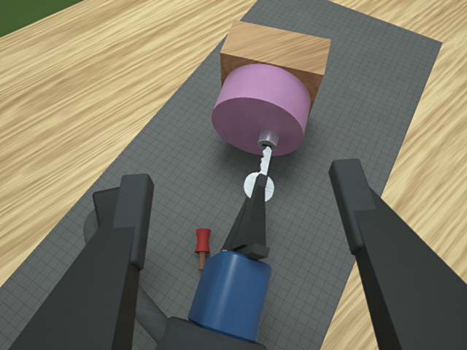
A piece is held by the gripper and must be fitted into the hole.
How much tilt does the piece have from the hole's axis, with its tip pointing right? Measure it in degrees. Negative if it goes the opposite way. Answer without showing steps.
-2
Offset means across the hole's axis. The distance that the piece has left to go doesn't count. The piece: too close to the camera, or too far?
Too close
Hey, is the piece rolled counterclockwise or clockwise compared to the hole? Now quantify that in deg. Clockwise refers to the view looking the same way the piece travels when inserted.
Hard to tell from this view: somewhere between 23° clockwise and 29° counterclockwise. I'd look again from closer, or from another side.
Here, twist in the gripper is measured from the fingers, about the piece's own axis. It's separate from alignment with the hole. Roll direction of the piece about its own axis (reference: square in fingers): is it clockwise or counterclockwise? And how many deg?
Unclear from this view: somewhere between 40° clockwise and 12° counterclockwise. I'd look again from closer, or from another side.
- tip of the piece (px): (267, 147)
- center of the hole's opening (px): (266, 145)
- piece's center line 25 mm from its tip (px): (262, 172)
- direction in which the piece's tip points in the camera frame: [0.23, -0.87, 0.44]
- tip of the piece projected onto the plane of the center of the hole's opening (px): (268, 142)
